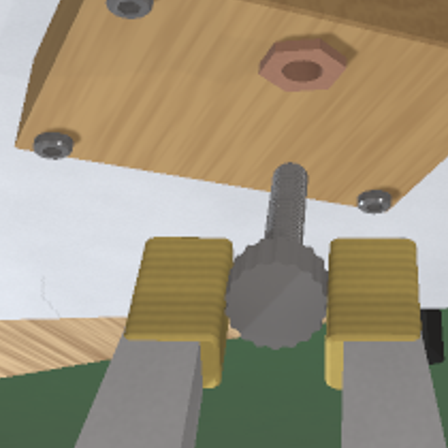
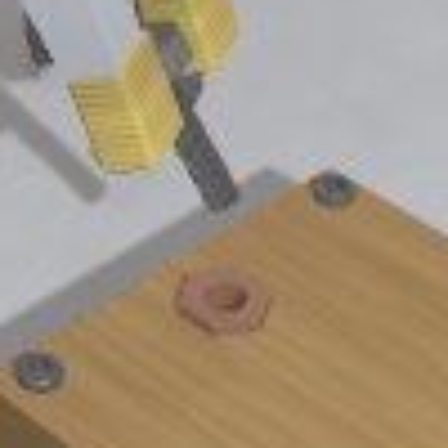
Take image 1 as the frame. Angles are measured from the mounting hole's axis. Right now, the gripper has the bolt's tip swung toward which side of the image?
Right
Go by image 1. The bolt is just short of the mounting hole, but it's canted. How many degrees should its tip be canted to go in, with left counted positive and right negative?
+2.7°
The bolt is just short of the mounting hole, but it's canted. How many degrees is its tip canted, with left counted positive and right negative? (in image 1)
-2.7°
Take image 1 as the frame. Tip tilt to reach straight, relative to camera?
30.9° toward the camera.
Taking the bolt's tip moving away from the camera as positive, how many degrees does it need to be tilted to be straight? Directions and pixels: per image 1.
-30.9°
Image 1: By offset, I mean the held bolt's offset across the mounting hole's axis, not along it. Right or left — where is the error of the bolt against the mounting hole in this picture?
Left
